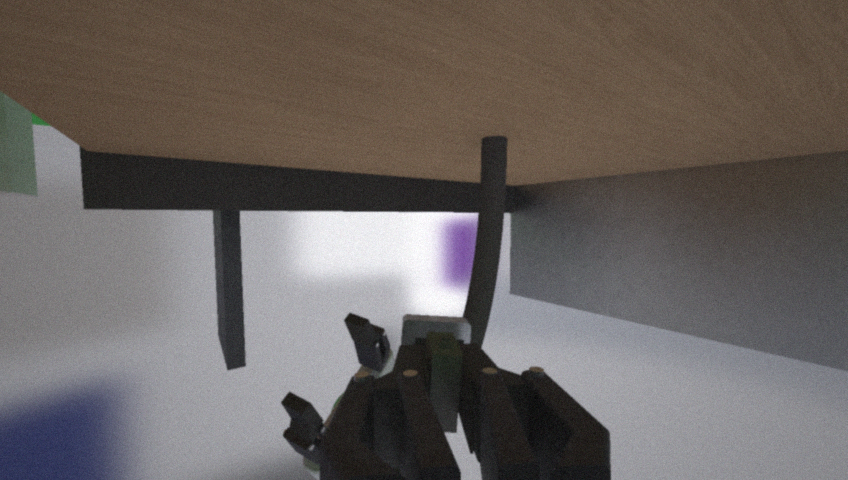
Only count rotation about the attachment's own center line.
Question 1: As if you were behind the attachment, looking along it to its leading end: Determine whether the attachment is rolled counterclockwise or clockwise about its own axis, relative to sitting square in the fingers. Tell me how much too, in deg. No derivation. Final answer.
Clockwise, 4 degrees
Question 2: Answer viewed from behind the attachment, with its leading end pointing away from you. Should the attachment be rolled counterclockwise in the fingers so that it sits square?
Yes
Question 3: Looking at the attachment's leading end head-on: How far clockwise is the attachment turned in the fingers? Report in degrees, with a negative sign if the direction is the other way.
-4
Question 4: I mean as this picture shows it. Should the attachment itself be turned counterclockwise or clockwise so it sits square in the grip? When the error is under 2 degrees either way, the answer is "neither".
Counterclockwise
